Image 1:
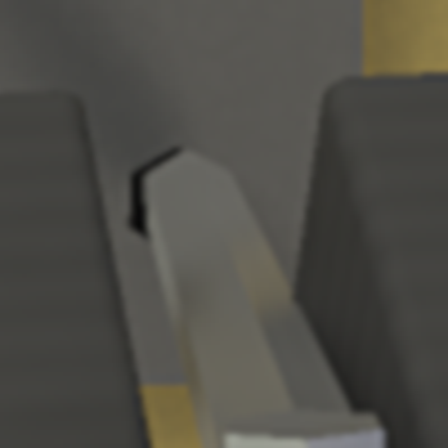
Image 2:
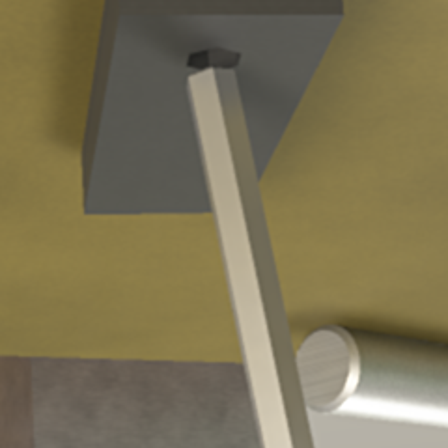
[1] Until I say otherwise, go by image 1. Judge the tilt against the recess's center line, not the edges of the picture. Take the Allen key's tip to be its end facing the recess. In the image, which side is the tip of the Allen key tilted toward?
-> Right

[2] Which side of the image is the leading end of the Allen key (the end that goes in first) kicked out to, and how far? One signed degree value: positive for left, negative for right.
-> -8°
